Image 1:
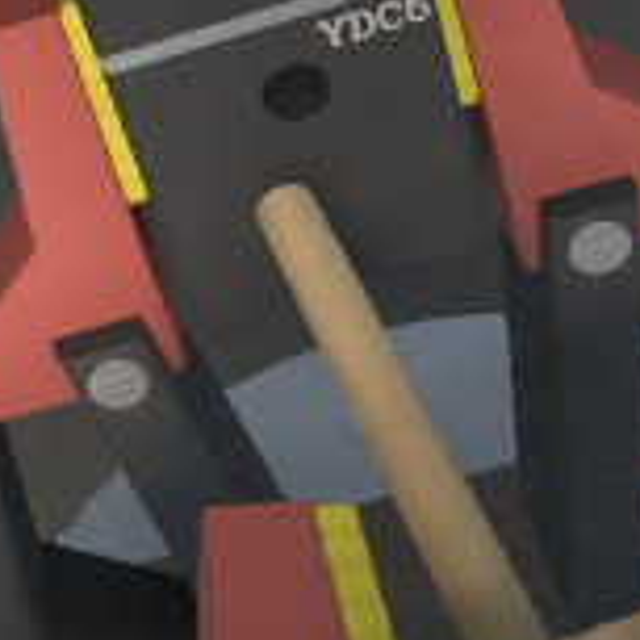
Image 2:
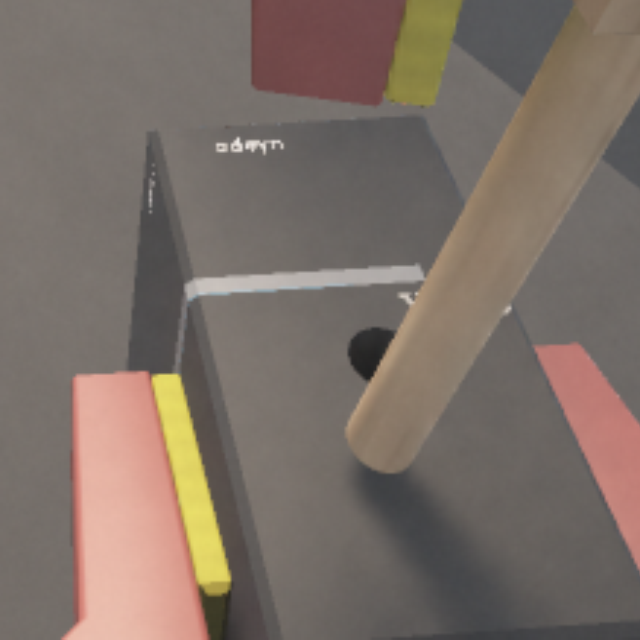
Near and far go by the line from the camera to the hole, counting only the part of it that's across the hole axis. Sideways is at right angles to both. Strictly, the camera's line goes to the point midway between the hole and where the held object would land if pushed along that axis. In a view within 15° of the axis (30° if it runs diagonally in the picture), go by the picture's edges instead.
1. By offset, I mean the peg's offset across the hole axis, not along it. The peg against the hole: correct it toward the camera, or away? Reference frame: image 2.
away
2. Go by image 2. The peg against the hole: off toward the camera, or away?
toward the camera
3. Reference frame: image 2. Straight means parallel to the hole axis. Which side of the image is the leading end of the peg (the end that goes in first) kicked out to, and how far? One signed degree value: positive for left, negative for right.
7°
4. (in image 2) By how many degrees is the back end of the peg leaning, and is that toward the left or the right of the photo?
7°, toward the right.
